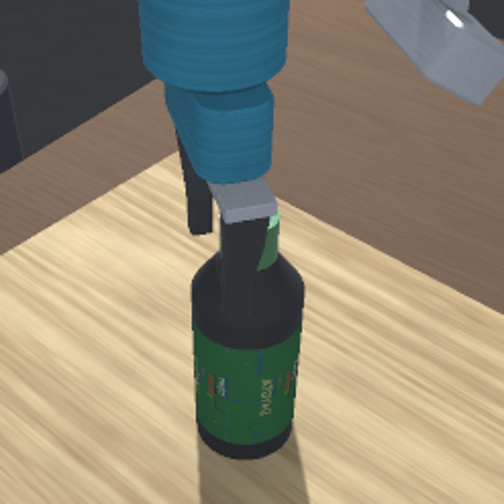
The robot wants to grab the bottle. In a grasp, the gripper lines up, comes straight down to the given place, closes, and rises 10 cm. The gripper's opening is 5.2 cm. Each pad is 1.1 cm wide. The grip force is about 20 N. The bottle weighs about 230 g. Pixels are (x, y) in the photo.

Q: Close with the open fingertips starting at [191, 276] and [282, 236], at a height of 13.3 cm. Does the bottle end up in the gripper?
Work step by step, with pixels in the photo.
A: Way in: clear.
The fingers overlap it by 1.9 cm from their tips.
Width at the pads: 2.8 cm
Once gripped, the pads press on it head-on.
Weight: about 230 g
Center of mass: [246, 347], 0.3 cm horizontally from the middle of where it's gripped
The pads can hold that.
Answer: Yes.
